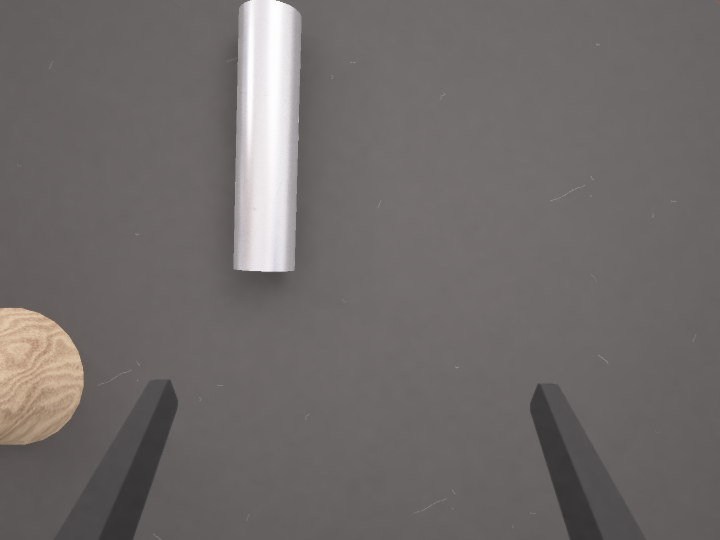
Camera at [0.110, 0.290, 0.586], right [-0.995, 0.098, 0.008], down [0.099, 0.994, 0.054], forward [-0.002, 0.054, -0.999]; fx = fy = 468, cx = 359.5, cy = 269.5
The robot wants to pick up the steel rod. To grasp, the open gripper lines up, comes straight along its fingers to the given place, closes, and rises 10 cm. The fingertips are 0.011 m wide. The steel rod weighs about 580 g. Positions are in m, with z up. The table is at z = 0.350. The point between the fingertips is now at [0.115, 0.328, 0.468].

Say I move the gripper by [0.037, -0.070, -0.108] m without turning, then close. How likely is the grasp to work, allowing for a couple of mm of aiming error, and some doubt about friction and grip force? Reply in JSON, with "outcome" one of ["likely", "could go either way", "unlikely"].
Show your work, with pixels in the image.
Open fingertips: [168, 185] and [360, 187]
Their height above the table: 0.010 m
Way in: clear.
The fingers overlap it by 0.026 m from their tips.
Width at the pads: 0.028 m
Once gripped, the pads press on it head-on.
Weight: about 580 g
Center of mass: [267, 144]
The pads can hold that.
Answer: {"outcome": "likely"}
